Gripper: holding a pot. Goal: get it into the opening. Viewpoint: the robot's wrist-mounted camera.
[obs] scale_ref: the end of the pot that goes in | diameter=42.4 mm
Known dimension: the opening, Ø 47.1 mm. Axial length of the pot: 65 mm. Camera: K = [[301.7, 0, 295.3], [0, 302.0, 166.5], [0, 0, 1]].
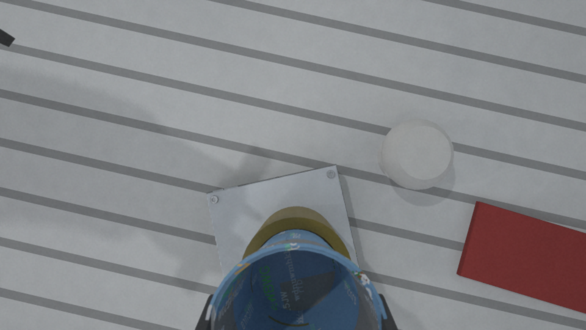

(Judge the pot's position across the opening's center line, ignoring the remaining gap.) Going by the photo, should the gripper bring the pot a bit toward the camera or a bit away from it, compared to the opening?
A bit away from the camera, 2.2 mm.
